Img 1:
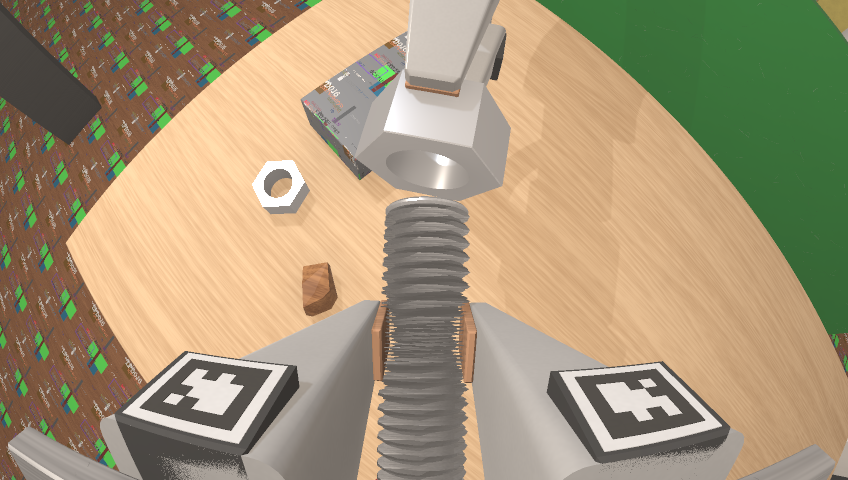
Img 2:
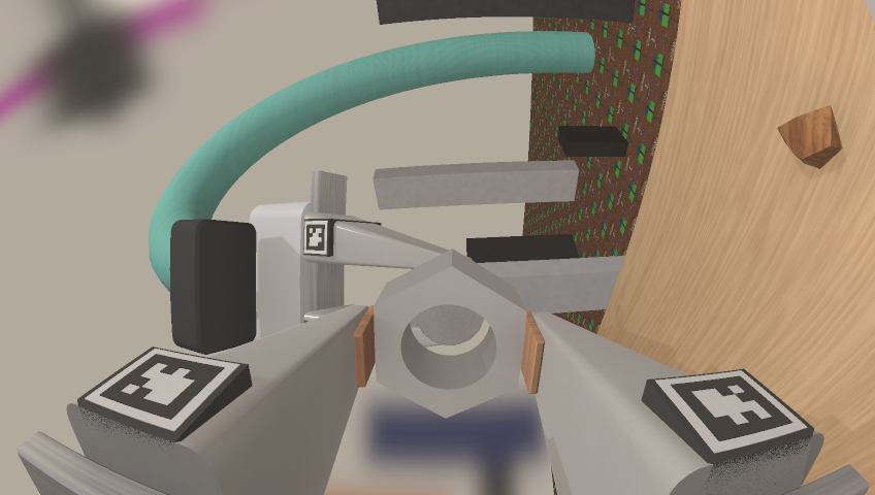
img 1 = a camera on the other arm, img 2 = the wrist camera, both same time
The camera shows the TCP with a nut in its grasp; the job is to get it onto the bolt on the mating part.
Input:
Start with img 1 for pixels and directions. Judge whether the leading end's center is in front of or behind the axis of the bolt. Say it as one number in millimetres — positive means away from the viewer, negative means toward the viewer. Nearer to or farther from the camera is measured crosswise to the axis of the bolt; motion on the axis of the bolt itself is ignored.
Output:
0
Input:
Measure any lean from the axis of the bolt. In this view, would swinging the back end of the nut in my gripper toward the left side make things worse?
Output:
No
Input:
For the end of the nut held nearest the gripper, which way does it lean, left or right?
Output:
right
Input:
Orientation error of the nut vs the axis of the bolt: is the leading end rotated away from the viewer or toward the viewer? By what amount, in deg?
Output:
0°
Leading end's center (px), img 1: (427, 171)
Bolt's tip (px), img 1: (426, 210)
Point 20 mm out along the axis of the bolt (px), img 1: (428, 147)
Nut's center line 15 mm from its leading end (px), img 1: (437, 128)
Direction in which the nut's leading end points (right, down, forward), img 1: [-0.21, 0.95, -0.24]
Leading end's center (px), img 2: (449, 319)
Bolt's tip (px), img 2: (449, 312)
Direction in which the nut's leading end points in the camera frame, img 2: [0.04, -0.21, 0.98]
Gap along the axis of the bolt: 12 mm
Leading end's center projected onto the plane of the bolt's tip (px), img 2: (449, 312)
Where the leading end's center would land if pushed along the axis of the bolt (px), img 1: (426, 210)
